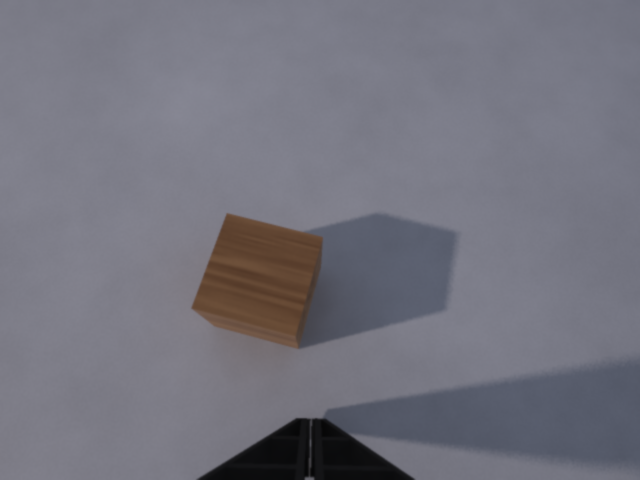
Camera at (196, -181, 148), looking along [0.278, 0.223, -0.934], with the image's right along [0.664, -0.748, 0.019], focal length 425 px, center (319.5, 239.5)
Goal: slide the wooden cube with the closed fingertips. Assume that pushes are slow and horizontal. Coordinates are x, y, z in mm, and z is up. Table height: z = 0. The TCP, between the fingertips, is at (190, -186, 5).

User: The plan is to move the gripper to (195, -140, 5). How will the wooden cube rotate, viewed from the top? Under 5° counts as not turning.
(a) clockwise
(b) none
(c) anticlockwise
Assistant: a

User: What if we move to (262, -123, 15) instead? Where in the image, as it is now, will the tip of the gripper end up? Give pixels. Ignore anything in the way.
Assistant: (313, 145)
